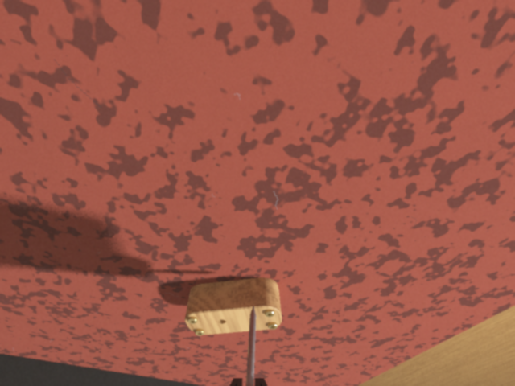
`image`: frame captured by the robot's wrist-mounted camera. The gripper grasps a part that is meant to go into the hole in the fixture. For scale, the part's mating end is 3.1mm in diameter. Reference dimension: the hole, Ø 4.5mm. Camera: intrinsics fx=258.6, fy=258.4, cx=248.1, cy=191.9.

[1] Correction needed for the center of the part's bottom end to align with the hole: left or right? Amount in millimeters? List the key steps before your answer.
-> Tip at (253, 306), hole at (222, 321)
Gap along the axis ≈ 1.3 mm
Pushed straight in, it lands at (253, 303)
Its miss has a component of 30.6 px right
Scale that way ≈ 1.92 px/mm
Offset = 30.6 / 1.92 = 15.9 mm
Answer: left, 15.9 mm

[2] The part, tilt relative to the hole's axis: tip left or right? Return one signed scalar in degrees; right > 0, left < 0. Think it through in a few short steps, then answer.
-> Tip at (253, 306)
30 mm back along its center line: (250, 377)
If it were straight, that would be at (254, 376)
The difference has a component of 4.2 px left
At about 2.46 px/mm, that's 4.2 / 2.46 = 1.7 mm
Its rear end leans asin(1.7 / 30) = 3° that way, so its tip points right
Answer: +3

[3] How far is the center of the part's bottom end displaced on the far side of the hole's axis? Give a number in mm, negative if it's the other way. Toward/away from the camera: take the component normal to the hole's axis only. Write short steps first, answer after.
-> Tip at (253, 306), hole at (222, 321)
Gap along the axis ≈ 1.3 mm
Pushed straight in, it lands at (253, 303)
Its miss has a component of 18.8 px closer to the camera
Scale that way ≈ 1.01 px/mm
Offset = 18.8 / 1.01 = 18.6 mm
Answer: -18.6
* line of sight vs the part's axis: 63°
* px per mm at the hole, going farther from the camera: 0.9
